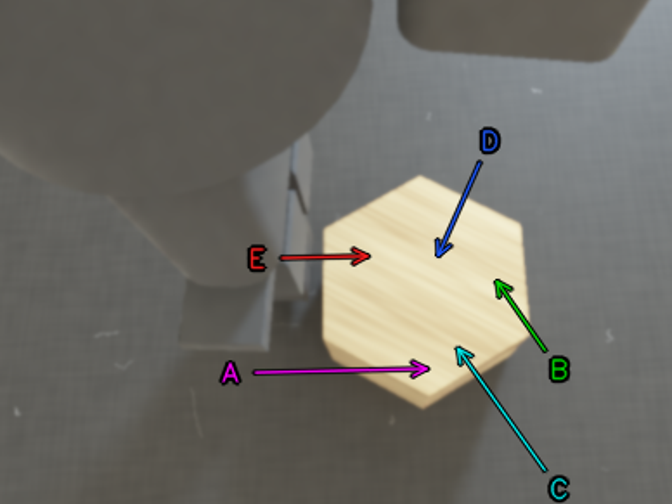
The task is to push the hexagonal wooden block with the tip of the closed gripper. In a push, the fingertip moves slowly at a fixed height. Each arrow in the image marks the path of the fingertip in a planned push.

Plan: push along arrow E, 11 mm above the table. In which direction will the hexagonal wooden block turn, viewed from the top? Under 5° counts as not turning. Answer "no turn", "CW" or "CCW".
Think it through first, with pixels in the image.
The push goes from (281, 258) to (367, 256).
In the image, it goes mostly right.
The center of mass is at (421, 295). Projected to the push's height, it's at (420, 300).
The push's line passes above the center of mass.
Pushing right, above the center of mass, turns it clockwise.
Answer: CW
